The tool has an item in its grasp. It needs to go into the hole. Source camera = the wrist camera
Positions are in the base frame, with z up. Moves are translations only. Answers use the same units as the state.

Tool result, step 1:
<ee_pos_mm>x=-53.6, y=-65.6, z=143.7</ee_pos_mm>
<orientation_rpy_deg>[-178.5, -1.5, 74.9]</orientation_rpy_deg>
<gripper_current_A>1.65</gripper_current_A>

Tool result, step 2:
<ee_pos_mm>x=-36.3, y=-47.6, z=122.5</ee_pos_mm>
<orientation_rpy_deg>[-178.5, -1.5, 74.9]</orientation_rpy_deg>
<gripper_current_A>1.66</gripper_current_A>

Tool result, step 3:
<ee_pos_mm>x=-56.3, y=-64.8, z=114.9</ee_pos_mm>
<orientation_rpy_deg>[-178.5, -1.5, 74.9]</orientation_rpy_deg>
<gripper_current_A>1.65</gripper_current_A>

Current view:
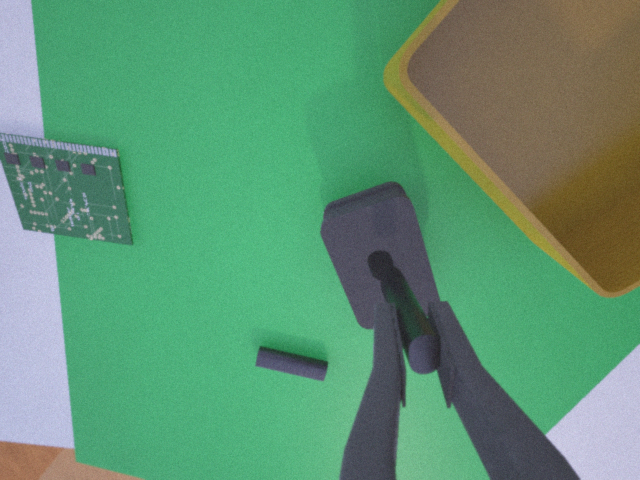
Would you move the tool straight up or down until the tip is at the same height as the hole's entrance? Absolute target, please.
x=-56.3, y=-64.8, z=103.1

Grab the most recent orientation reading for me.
[-178.5, -1.5, 74.9]

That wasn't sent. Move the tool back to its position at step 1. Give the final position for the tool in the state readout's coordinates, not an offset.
x=-53.6, y=-65.6, z=143.7
